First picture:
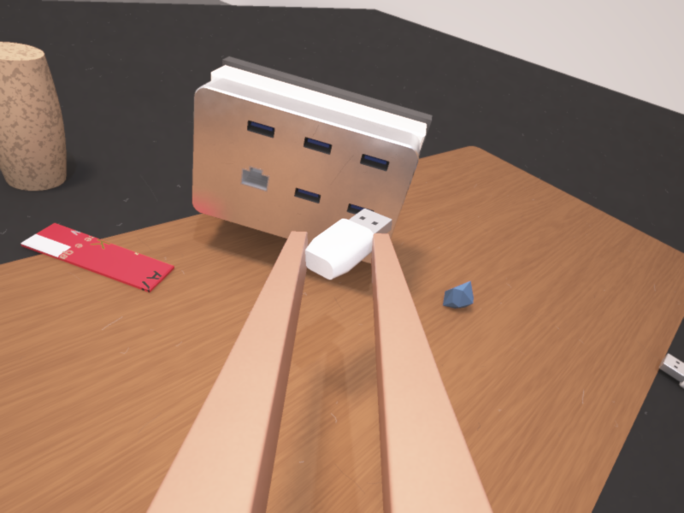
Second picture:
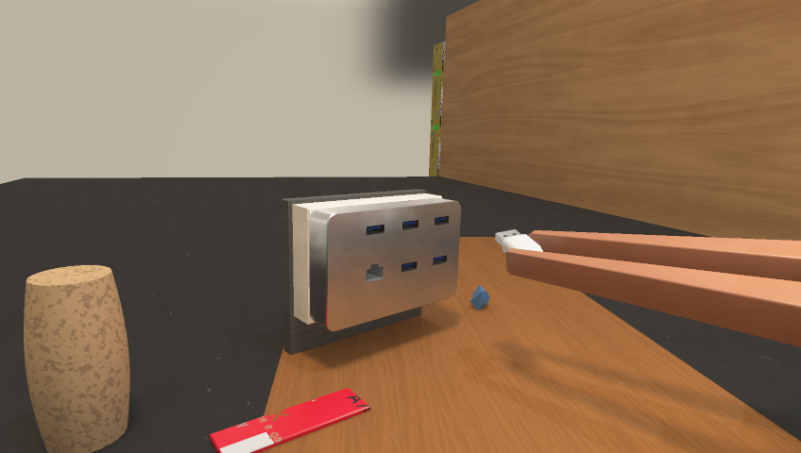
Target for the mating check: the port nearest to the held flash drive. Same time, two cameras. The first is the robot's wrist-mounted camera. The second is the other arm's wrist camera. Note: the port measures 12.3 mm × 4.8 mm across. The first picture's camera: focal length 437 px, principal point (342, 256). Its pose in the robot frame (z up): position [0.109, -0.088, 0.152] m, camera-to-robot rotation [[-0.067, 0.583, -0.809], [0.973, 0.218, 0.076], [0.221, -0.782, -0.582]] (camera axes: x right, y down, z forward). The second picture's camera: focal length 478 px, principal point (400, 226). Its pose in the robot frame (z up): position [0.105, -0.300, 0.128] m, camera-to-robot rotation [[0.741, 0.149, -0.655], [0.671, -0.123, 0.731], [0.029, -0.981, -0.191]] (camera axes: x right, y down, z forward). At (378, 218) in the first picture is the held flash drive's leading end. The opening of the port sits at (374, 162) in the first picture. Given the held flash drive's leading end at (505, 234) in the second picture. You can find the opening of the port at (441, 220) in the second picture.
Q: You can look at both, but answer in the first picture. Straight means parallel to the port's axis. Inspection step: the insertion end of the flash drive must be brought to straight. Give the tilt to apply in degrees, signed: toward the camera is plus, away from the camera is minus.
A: -11°
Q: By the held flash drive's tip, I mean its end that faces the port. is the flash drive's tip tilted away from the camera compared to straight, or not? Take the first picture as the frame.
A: no
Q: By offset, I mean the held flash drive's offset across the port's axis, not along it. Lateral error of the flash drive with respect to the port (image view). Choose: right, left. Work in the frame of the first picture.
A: Right
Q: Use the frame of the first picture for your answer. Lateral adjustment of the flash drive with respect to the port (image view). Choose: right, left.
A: Left
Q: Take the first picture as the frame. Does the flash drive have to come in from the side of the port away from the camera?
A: Yes
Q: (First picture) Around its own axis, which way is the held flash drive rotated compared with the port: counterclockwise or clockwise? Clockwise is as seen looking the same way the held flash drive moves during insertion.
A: counterclockwise
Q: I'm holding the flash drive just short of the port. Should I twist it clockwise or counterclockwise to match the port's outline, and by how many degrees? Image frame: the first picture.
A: Clockwise, 12 degrees.
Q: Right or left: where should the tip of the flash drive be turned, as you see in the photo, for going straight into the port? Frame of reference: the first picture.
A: left
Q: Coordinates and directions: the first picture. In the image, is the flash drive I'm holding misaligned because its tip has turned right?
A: Yes
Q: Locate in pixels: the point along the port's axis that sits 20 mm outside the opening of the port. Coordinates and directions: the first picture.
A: (368, 181)
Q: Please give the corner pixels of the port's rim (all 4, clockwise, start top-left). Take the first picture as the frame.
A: (362, 153), (389, 161), (386, 171), (359, 163)
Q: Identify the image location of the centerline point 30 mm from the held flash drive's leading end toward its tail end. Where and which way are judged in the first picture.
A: (322, 261)
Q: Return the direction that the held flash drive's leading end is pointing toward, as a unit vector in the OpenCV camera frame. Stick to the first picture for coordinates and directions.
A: [0.63, -0.50, 0.59]
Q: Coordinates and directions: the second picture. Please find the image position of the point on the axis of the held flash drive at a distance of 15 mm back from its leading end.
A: (517, 245)
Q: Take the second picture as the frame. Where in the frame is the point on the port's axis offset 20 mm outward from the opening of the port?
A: (466, 225)
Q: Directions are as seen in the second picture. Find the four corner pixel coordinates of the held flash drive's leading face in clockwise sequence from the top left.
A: (495, 232), (515, 229), (515, 236), (495, 240)
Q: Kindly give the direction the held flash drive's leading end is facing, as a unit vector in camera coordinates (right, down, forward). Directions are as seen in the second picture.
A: [-0.23, -0.37, 0.90]
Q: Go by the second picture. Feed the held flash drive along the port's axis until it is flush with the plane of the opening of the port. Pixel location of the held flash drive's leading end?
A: (449, 222)
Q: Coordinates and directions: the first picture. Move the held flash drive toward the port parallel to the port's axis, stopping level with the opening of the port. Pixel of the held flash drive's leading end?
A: (389, 171)
